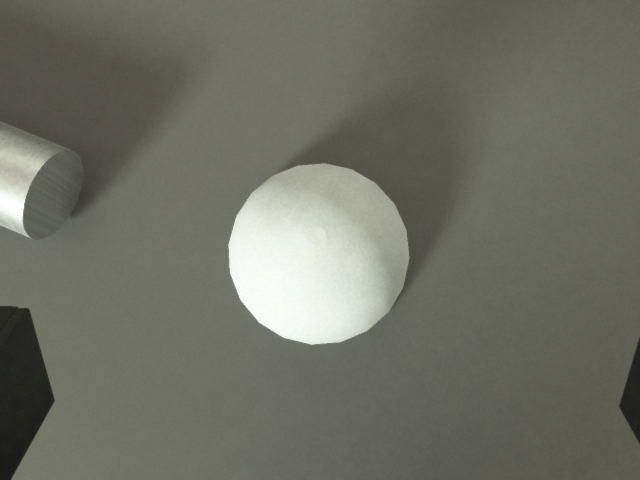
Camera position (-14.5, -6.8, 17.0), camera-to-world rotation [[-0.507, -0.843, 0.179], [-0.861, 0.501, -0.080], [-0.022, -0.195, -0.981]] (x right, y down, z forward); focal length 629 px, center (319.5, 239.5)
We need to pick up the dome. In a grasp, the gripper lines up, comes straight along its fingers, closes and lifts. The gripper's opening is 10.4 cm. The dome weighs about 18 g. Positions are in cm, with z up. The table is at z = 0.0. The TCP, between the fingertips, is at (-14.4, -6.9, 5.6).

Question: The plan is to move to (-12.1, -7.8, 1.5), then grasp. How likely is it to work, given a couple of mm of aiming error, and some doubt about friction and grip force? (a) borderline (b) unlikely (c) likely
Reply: a
